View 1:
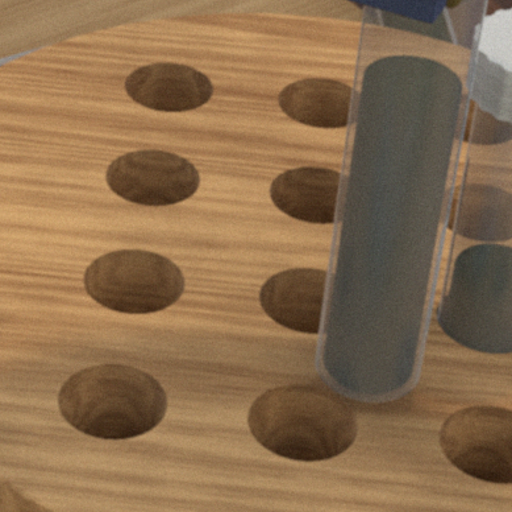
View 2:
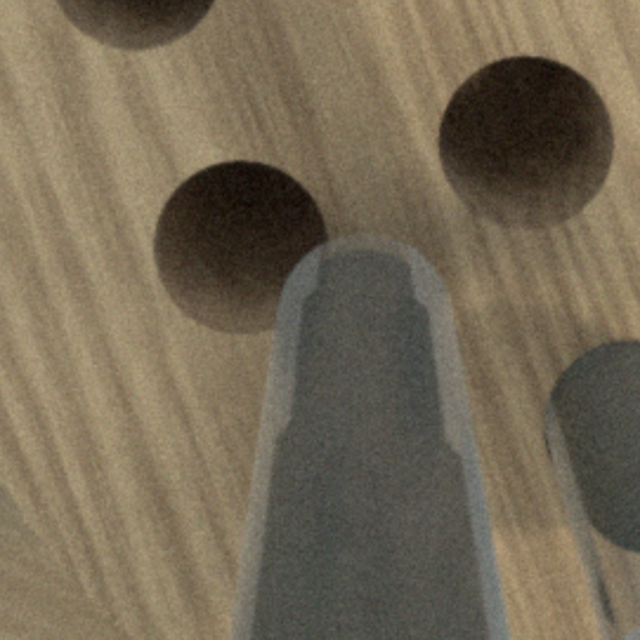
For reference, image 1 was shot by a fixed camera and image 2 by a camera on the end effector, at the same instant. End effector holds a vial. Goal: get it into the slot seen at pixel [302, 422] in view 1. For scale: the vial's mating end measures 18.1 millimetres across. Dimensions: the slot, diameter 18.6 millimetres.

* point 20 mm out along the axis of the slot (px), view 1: (314, 332)

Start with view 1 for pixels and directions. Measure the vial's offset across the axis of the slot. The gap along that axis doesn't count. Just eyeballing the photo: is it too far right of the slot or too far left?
It's too far right.

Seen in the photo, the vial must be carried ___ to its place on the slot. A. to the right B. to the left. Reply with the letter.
B
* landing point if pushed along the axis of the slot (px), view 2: (364, 303)
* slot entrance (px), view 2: (240, 247)
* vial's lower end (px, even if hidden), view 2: (364, 317)
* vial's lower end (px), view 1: (366, 370)
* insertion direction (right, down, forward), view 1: [-0.06, 0.81, 0.58]
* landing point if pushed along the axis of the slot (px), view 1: (364, 388)

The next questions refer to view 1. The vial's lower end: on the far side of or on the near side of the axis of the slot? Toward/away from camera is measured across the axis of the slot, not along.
far side

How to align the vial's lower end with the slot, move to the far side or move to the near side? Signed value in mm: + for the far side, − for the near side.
-10.9
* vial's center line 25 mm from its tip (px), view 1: (385, 255)
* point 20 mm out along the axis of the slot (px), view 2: (222, 314)
